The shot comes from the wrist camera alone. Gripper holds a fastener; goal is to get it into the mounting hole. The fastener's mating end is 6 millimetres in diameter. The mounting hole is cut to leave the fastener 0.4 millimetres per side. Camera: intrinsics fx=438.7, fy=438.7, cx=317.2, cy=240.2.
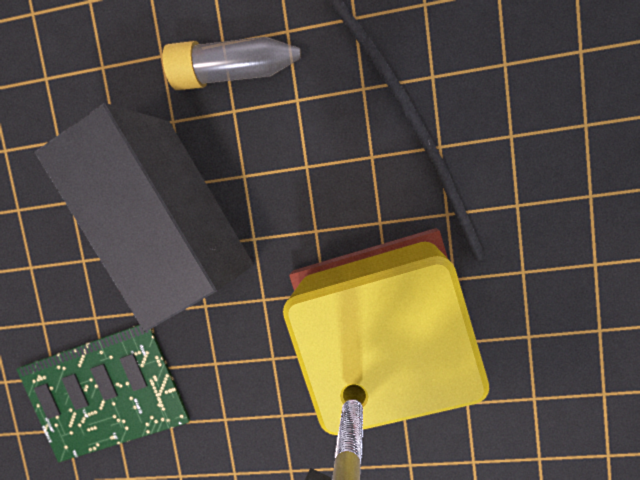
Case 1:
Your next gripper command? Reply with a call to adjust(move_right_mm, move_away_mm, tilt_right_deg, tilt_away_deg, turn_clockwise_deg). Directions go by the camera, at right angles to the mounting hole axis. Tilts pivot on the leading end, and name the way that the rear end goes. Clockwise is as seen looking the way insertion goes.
adjust(0.1, -0.3, 0, 0, 0)
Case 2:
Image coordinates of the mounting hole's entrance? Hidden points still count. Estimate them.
(354, 396)
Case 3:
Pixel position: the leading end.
(352, 409)
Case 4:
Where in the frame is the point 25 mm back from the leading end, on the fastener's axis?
(347, 467)
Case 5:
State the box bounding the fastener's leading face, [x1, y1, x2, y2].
[342, 399, 363, 419]
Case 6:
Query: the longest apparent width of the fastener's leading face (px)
21 px
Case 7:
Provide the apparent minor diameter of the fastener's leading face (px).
19 px
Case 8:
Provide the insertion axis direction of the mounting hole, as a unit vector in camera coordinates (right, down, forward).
[0.13, -0.13, 0.98]
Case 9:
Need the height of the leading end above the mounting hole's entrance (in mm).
6.8 mm
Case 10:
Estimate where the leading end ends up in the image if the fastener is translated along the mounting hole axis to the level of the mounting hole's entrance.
(353, 397)
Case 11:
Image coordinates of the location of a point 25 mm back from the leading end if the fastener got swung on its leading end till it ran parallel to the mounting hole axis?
(347, 467)
